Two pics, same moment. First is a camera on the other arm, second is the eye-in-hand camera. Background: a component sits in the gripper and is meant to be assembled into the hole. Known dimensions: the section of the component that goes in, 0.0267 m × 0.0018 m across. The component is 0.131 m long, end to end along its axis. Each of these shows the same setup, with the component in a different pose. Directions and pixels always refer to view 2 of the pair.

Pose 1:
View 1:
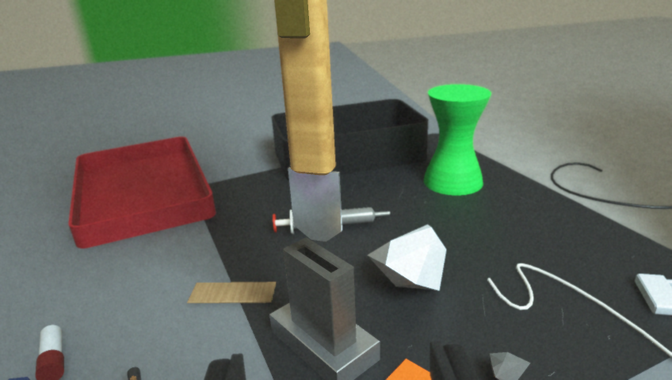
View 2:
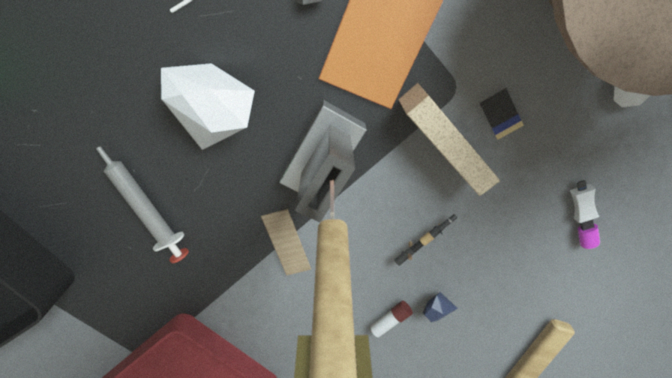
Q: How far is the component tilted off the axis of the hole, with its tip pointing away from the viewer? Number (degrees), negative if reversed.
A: 0
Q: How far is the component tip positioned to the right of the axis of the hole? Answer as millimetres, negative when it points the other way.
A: +4.7
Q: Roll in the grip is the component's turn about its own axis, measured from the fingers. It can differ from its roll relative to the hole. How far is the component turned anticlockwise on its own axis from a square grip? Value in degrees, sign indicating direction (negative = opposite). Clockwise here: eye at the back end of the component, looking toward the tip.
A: +1
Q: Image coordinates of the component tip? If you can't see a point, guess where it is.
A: (332, 196)
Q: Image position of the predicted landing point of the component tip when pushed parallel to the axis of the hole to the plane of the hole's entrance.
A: (332, 183)

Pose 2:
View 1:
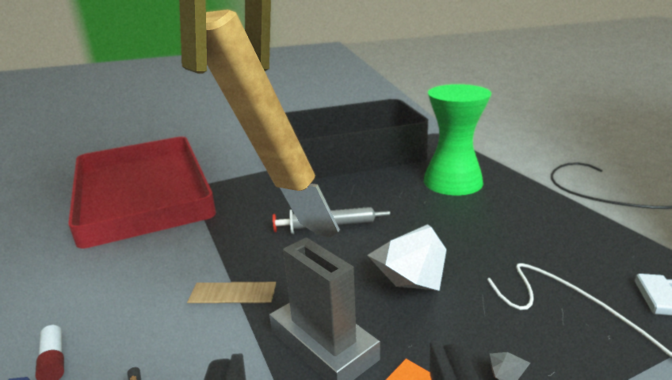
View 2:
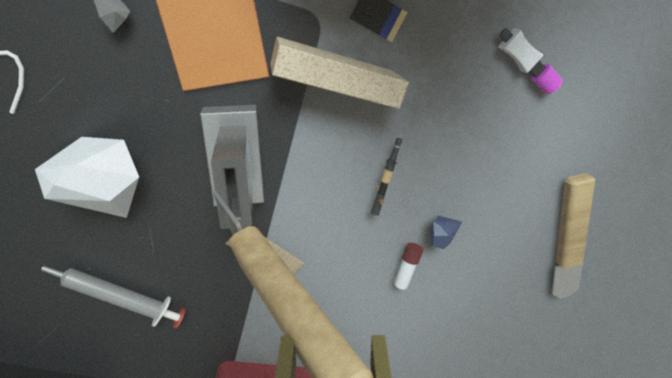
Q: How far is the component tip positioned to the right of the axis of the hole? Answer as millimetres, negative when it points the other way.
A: -5.9
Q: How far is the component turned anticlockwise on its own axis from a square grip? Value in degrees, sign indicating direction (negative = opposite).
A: +14
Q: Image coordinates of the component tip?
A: (219, 205)
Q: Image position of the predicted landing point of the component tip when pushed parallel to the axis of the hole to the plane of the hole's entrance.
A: (221, 195)
